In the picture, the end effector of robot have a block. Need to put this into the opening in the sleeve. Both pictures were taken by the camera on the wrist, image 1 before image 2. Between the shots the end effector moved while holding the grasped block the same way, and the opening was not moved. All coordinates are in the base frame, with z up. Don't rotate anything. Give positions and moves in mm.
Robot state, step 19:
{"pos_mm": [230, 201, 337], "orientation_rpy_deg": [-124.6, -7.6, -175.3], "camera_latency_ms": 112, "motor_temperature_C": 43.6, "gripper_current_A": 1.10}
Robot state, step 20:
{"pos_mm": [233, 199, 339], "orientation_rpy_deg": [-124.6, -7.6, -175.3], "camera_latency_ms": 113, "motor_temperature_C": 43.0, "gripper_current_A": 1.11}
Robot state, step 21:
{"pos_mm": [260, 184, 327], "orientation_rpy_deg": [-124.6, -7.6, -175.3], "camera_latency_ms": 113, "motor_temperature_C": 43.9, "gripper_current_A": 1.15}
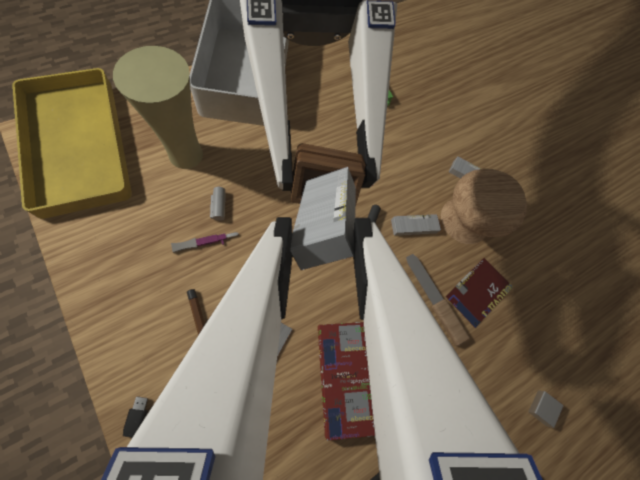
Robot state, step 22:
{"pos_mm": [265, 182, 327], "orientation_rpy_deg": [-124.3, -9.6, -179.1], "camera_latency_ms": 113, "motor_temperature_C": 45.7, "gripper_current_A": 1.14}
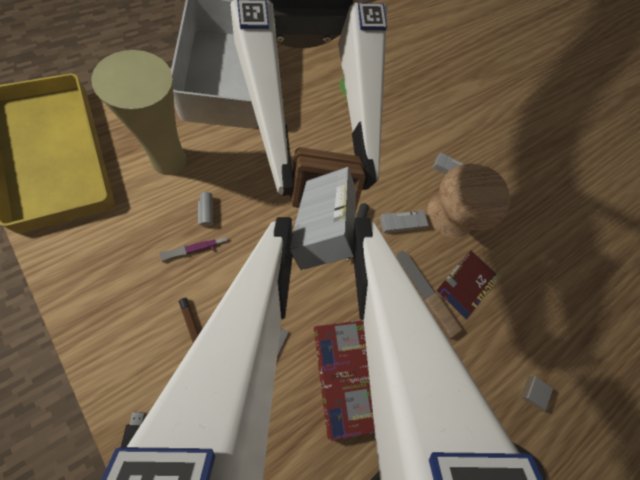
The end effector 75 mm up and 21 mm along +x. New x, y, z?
[286, 182, 402]
